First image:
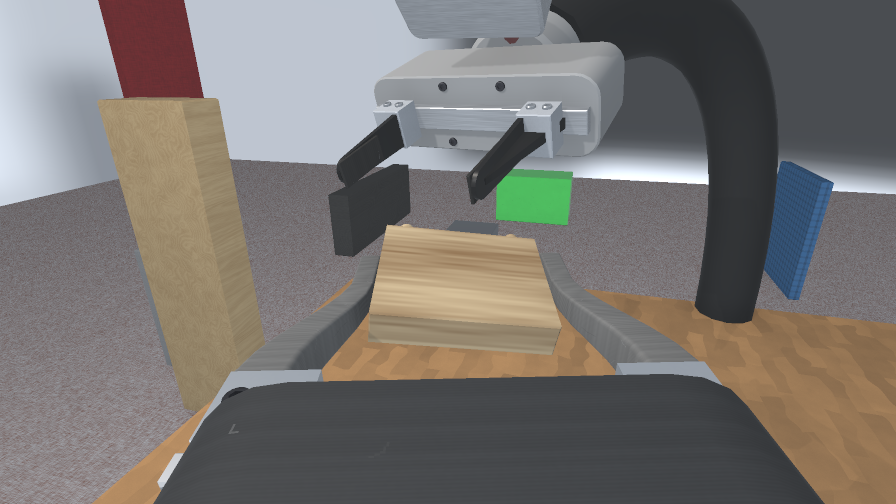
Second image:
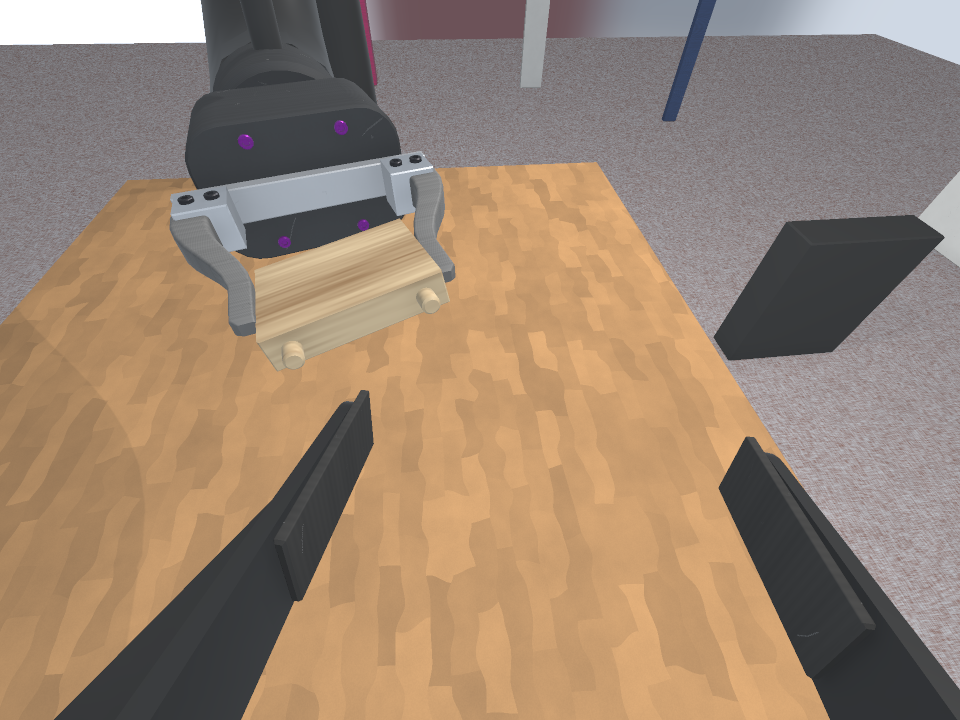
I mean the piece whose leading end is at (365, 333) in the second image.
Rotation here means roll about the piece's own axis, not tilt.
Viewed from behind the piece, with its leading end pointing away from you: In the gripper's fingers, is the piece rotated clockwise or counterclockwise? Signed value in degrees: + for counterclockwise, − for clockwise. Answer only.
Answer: -7
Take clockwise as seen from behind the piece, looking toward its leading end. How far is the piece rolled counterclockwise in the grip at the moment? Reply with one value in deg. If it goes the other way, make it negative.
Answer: -7
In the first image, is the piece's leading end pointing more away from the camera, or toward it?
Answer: away
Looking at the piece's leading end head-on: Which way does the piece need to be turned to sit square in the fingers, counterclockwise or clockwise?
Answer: clockwise
